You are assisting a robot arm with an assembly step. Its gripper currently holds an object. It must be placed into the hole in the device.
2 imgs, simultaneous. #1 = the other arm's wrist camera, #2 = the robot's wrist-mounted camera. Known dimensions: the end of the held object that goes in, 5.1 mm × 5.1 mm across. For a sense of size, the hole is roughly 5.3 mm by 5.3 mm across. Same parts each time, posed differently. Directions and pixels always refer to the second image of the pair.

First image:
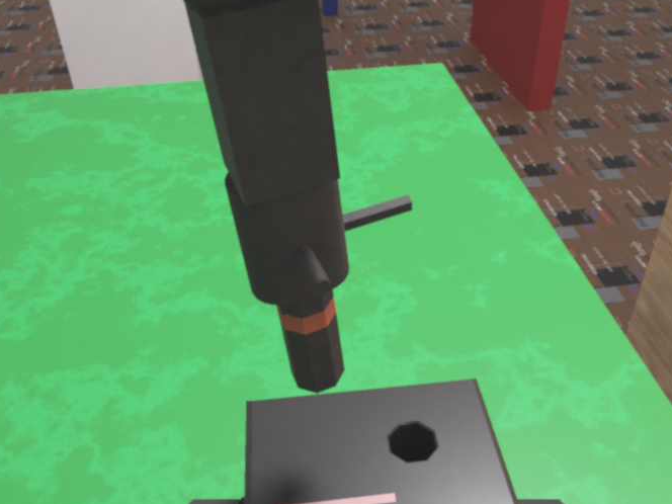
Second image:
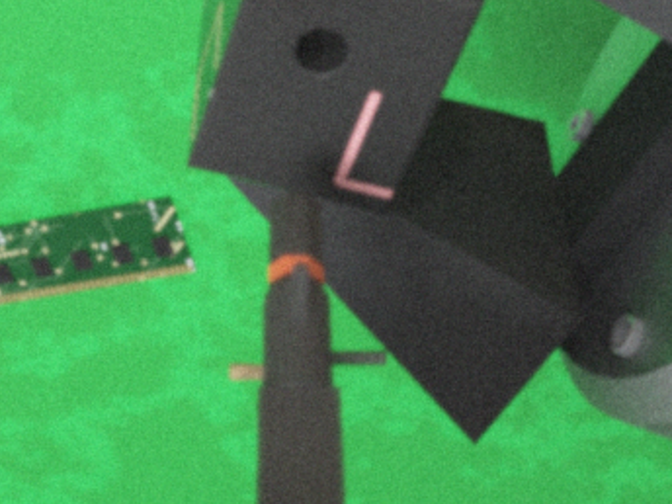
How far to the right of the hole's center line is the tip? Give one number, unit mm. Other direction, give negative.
-2.9
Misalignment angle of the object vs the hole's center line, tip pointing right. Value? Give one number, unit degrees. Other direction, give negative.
-1
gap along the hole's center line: 13.0 mm

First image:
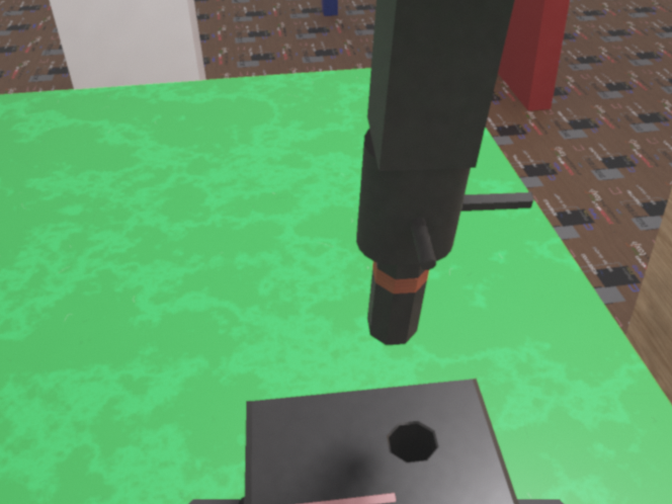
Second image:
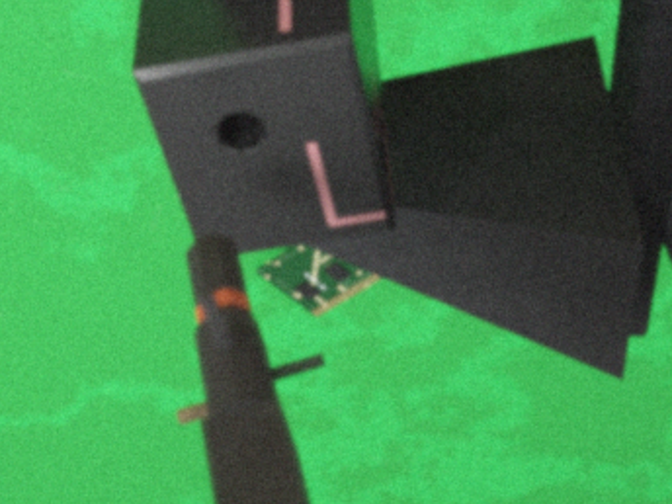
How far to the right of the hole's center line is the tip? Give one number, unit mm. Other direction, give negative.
-2.7
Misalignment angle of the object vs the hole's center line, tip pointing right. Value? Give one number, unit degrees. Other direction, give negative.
-9
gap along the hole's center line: 15.1 mm
